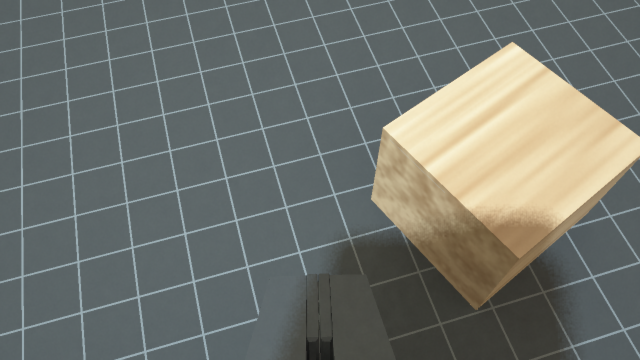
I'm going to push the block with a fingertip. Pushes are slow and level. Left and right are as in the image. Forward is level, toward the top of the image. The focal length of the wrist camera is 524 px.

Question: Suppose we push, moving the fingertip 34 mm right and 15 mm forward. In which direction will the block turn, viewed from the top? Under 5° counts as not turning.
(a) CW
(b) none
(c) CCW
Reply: c

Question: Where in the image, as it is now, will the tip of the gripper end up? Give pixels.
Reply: (478, 239)

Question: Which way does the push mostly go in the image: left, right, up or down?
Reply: right

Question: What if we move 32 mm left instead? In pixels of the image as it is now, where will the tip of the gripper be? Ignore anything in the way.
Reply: (156, 309)

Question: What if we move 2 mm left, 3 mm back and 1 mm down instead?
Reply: (306, 327)

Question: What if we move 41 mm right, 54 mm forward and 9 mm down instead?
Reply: (474, 119)
